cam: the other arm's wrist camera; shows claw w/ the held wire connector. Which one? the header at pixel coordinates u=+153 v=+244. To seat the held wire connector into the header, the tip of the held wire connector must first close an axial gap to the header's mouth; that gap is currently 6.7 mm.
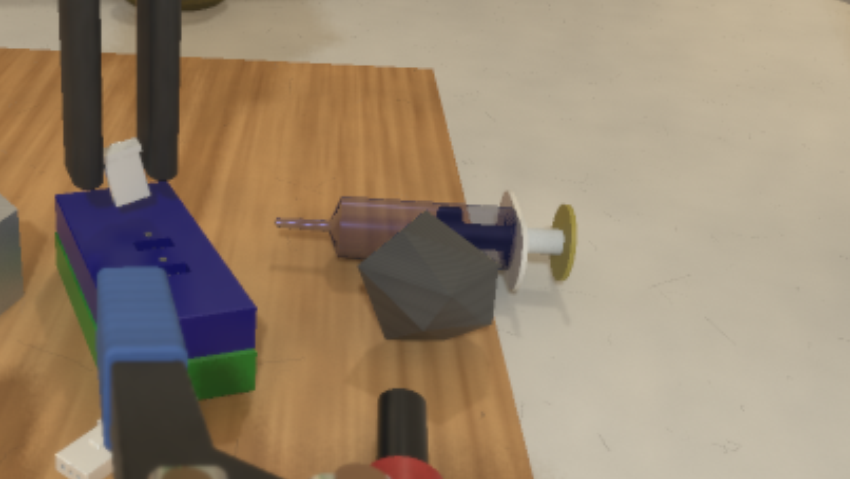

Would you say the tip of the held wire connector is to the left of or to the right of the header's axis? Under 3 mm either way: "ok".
Left
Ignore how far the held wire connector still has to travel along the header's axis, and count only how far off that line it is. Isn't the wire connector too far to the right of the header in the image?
No
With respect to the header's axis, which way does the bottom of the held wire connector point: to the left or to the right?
Right
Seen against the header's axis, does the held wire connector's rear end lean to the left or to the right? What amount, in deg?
13.0° left
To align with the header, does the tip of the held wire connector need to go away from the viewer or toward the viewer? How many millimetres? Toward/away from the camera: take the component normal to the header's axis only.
15.3 mm toward
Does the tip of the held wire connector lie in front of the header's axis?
No
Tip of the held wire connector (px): (131,198)
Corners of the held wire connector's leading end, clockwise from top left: (112,200), (146,189), (151,196), (116,208)
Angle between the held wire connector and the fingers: 13.6°
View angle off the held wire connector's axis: 61.6°
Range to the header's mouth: 27.0 cm
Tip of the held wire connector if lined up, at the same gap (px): (153,222)
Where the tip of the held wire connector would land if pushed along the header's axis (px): (132,219)
